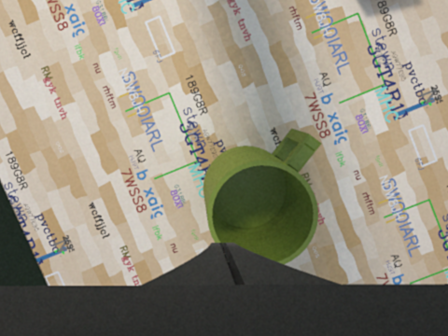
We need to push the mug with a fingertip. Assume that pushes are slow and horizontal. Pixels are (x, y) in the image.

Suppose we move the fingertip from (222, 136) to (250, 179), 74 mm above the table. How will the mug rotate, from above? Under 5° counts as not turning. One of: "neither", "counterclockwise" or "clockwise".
neither
